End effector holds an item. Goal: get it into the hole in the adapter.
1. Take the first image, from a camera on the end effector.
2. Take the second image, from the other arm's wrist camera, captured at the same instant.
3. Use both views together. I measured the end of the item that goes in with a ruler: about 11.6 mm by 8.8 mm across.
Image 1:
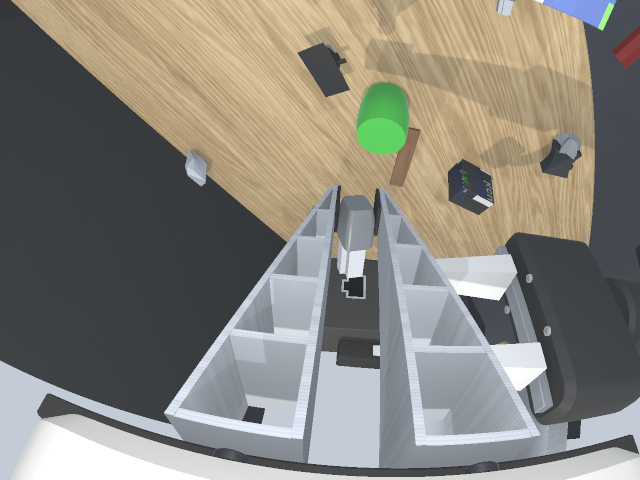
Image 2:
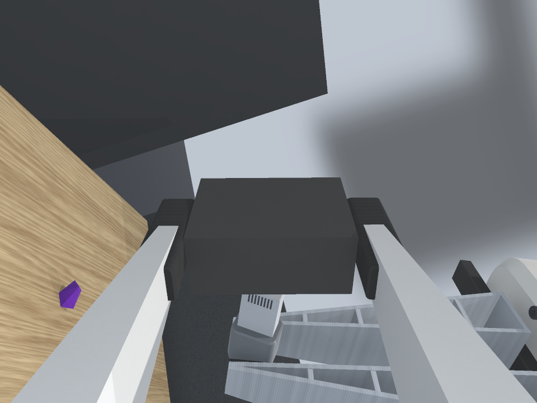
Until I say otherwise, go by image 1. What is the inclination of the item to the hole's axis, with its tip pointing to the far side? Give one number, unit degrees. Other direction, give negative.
-9
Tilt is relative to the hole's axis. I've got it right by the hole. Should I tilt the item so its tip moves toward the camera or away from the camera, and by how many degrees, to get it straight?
Tip away from the camera, 9°
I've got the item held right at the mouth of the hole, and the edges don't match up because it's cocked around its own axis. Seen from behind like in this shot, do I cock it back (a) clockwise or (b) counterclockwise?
a
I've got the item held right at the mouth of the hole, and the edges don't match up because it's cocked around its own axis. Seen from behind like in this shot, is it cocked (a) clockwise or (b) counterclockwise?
b
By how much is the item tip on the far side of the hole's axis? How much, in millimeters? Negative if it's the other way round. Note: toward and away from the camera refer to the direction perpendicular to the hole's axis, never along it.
-1.1
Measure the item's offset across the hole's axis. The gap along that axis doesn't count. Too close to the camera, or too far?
Too close.
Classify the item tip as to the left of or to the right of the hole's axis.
Left
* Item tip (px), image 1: [350, 269]
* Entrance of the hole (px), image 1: [356, 286]
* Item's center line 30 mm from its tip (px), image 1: [357, 207]
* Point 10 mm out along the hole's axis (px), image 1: [357, 272]
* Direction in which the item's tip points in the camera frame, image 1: [-0.03, 0.82, 0.57]
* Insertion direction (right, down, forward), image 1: [0.00, 0.73, 0.69]
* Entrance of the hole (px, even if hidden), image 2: [260, 262]
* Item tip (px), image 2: [264, 288]
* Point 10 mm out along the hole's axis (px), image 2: [261, 289]
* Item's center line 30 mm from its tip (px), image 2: [251, 357]
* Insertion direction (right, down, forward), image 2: [-0.01, -0.86, -0.51]
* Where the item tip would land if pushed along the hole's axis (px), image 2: [264, 255]
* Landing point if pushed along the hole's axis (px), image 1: [349, 287]
